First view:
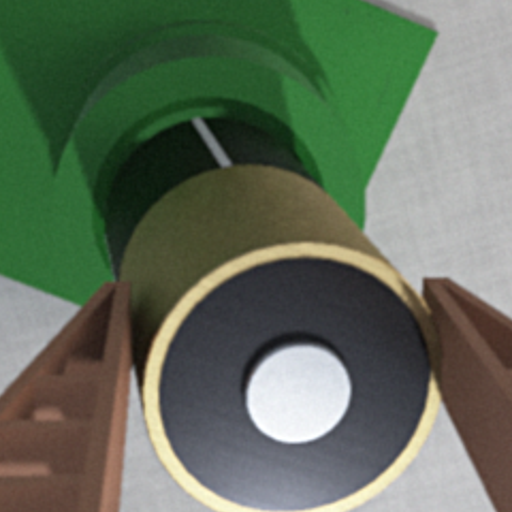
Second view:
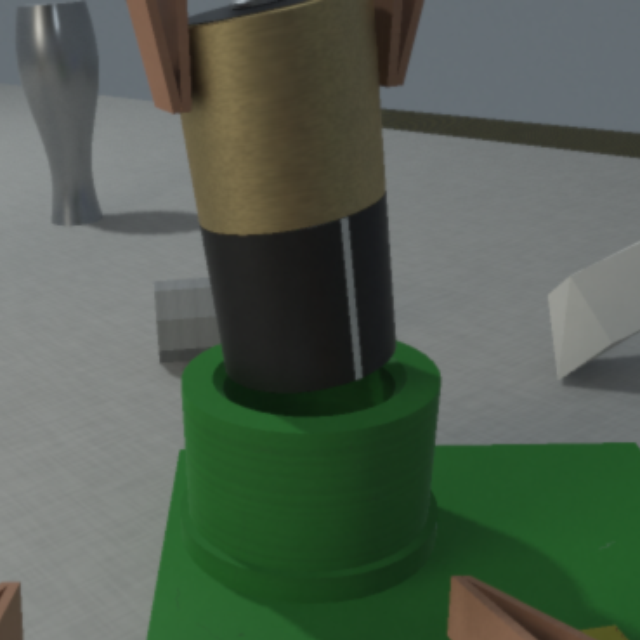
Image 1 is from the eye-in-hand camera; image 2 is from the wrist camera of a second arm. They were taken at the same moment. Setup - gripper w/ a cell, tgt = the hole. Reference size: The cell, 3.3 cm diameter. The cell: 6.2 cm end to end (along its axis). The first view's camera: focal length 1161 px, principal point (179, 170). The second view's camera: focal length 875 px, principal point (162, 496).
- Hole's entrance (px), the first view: (209, 213)
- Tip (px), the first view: (208, 219)
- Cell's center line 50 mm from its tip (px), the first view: (274, 347)
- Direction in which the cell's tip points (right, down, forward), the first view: [-0.13, -0.26, 0.96]
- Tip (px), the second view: (309, 355)
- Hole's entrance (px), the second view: (308, 374)
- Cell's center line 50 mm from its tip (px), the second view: (275, 77)
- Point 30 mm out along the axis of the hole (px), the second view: (310, 219)
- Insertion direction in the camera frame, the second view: [0.07, 0.85, 0.52]
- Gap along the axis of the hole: 4.0 mm
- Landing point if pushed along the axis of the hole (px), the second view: (308, 374)
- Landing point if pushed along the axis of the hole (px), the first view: (208, 212)
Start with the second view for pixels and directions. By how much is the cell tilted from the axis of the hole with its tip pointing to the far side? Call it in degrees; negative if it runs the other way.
2
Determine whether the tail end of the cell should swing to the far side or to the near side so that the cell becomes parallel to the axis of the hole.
Far side
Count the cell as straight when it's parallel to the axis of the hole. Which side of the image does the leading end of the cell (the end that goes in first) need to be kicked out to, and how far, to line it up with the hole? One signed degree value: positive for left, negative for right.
7°
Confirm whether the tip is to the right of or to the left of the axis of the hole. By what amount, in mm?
Right, 0.2 mm
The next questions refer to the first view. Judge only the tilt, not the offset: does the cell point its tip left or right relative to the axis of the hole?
Left
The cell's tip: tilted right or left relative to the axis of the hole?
Left
